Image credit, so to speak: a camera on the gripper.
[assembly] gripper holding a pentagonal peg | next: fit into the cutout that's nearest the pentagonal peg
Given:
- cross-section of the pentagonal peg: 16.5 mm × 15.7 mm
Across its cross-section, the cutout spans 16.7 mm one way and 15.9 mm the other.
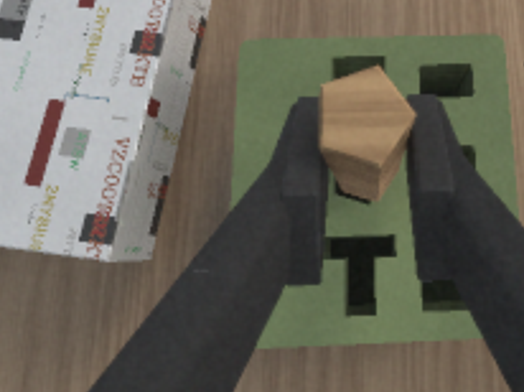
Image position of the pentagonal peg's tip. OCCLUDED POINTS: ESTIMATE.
(367, 172)
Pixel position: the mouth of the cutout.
(359, 174)
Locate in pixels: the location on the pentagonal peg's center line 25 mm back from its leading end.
(367, 163)
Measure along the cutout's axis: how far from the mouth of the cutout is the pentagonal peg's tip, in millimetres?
Can't tell exactly when looking along the axis: probably 0 to 8 mm. A look from the side would help.
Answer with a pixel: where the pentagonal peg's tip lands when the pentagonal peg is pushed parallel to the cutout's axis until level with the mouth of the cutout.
(367, 172)
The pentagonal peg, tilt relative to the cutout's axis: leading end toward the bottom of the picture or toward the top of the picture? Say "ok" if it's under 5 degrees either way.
ok
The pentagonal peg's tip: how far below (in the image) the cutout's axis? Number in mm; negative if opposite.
-0.4
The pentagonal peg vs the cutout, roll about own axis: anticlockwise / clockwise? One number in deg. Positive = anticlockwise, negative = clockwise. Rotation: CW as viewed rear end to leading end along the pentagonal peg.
0.0
